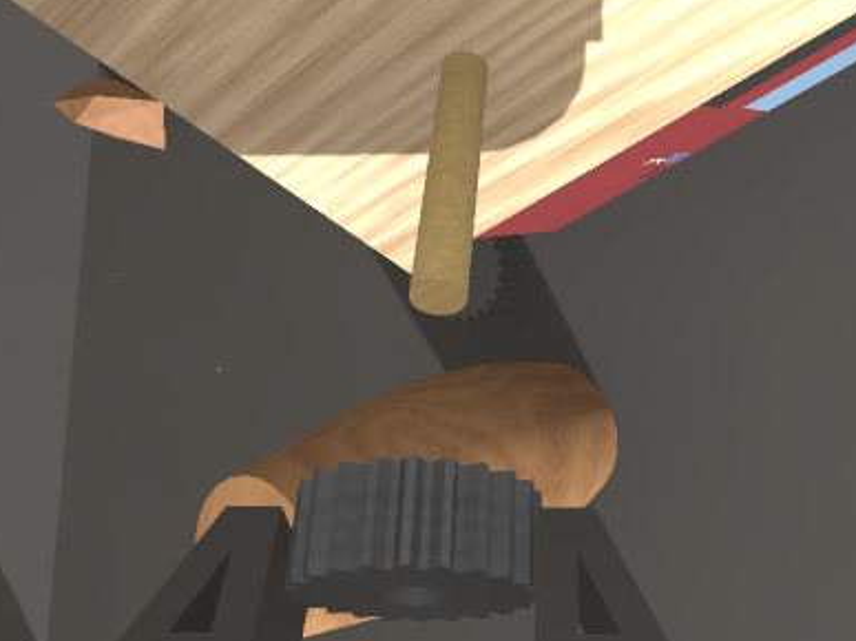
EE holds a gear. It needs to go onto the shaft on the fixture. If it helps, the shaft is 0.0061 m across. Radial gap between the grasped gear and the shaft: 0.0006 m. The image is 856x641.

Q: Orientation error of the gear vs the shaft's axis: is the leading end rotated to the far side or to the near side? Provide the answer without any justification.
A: near side
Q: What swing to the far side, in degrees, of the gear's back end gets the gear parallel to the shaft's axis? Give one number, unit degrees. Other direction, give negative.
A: -11
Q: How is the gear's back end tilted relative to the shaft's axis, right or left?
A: right
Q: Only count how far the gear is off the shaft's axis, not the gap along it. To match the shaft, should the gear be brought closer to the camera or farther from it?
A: Closer
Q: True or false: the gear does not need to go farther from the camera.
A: True
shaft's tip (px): (438, 297)
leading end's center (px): (420, 496)
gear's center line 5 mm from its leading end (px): (417, 551)
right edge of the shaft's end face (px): (467, 300)
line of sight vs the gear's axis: 73 degrees
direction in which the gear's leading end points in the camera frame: [0.00, -0.84, 0.55]
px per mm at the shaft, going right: 9.6
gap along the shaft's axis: 21.4 mm
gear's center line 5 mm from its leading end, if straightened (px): (415, 547)
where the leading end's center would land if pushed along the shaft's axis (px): (441, 312)
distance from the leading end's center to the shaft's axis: 2.6 mm
